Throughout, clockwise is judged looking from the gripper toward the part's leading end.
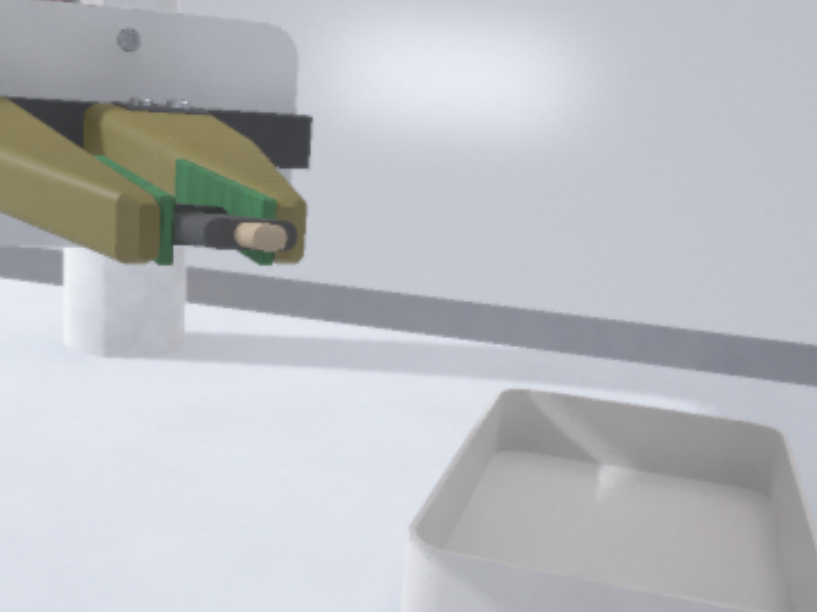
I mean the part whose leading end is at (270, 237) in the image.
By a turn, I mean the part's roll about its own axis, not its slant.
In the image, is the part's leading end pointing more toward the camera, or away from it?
Toward

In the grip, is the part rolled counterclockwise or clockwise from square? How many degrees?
Counterclockwise, 1°
